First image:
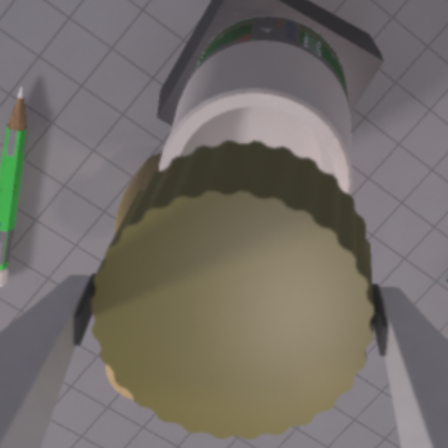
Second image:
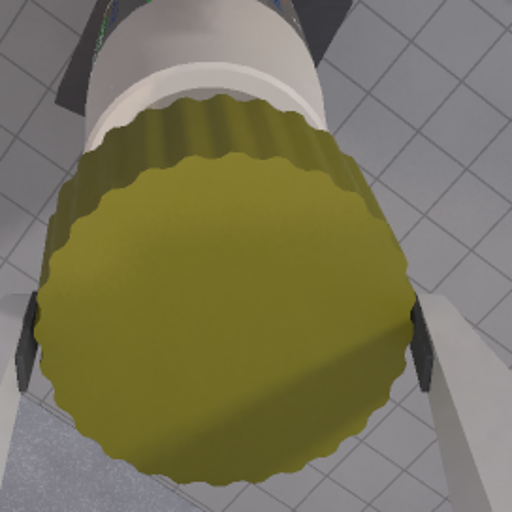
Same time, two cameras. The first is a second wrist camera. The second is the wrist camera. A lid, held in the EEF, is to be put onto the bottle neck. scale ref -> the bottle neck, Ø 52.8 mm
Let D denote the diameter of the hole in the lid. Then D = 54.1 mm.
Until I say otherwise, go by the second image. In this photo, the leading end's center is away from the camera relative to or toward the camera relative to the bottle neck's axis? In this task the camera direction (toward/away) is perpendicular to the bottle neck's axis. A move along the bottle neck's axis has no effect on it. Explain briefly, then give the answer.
The second image: leading end at [215, 257], bottle neck at [209, 189]
The first image: leading end at [245, 256], bottle neck at [255, 182]
Let g be the gap along the axis, d the offset away from the second image's camera, and s the offset to the right in the second image
s ≈ 0.2 mm
In the second image it looks 11.8 mm out along the axis: 0.41 g + 0.91 d = 11.8
In the first image it looks 17.2 mm out along the axis: 0.38 g - 0.91 d + 0.13 s = 17.2
Solving: g = 36.7 mm, d = -3.6 mm
=> toward
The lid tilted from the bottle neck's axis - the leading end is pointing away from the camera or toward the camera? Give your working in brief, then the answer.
Leading end at [215, 257]
20 mm back along its center line: [224, 312]
If it were straight, that would be at [219, 316]
The difference has a component of 3.8 px toward the camera
At about 5.44 px/mm, that's 3.8 / 5.44 = 0.7 mm
Its tail end leans asin(0.7 / 20) = 2° that way, so its leading end points away from the camera
=> away
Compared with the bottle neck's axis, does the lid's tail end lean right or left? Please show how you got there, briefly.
Leading end at [215, 257]
20 mm back along its center line: [224, 312]
If it were straight, that would be at [219, 316]
The difference has a component of 5.2 px right
At about 6.33 px/mm, that's 5.2 / 6.33 = 0.8 mm
Its tail end leans asin(0.8 / 20) = 2° that way, so its leading end points left
=> right
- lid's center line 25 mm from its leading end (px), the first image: [232, 316]
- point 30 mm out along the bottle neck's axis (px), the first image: [248, 231]
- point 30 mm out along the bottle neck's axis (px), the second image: [214, 258]
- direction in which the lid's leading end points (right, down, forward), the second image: [-0.08, -0.47, 0.88]
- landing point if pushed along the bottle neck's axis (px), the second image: [209, 173]
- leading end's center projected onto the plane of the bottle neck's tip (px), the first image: [254, 195]
